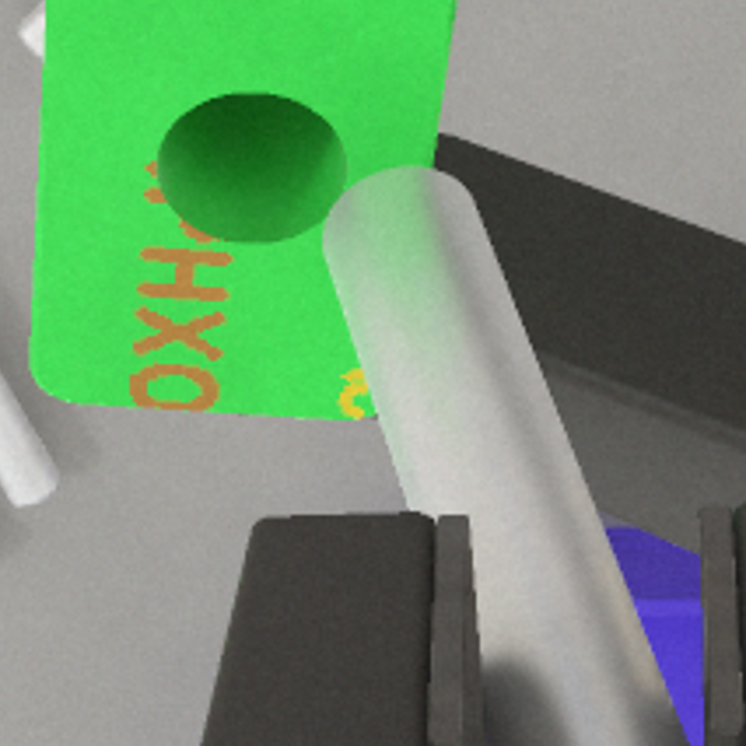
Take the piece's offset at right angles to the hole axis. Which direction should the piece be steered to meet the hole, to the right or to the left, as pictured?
It should be steered to the left.

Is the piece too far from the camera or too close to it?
Too far from the camera, by 1.2 mm.

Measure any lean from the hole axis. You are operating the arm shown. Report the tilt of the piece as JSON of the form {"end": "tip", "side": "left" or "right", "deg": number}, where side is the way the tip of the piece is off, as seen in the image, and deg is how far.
{"end": "tip", "side": "left", "deg": 10}
